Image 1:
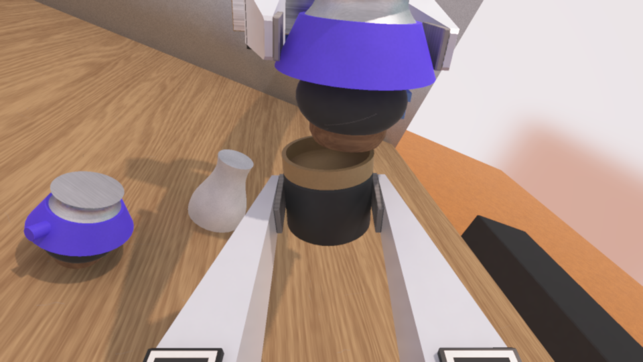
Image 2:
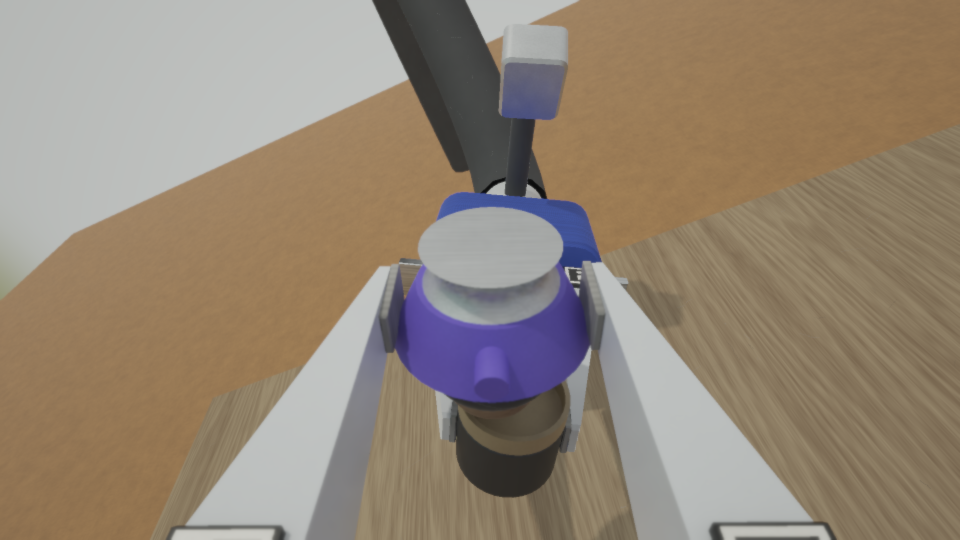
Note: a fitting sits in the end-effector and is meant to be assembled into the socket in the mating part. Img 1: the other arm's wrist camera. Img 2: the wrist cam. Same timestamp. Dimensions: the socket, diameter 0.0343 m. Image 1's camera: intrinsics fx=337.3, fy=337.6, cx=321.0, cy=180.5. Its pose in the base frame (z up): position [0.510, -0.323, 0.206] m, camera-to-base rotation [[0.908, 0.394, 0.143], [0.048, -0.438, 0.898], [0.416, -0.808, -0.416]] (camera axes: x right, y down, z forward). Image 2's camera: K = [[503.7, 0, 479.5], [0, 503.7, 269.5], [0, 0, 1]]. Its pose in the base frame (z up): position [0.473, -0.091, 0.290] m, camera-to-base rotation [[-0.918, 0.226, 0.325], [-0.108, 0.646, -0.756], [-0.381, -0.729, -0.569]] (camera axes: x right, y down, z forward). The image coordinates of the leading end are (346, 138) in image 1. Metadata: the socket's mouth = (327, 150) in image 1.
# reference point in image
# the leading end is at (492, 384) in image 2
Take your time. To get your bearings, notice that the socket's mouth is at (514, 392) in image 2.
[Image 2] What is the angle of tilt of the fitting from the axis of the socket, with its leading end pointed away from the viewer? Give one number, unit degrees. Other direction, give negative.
-1

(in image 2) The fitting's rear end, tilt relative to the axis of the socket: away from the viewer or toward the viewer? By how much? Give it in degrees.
away, 1 deg

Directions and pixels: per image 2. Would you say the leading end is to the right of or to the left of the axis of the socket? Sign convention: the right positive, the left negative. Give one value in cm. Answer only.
-0.8

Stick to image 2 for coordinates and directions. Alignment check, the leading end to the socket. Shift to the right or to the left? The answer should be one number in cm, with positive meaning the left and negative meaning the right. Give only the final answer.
-0.8

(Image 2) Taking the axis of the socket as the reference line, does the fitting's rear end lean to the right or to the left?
left

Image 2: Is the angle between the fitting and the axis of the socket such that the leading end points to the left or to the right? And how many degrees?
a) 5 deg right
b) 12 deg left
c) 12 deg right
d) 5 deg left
a

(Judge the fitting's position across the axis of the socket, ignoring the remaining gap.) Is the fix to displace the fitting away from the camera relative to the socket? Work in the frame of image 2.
Yes
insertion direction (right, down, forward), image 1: [0.02, 0.88, 0.48]
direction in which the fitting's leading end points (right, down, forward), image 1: [-0.07, 0.87, 0.50]
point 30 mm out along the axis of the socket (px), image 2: (524, 328)
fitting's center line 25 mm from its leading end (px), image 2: (491, 328)
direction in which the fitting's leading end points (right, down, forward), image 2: [0.03, 0.80, 0.60]
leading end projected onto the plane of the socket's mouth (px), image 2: (491, 393)
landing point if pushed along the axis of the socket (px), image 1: (346, 148)
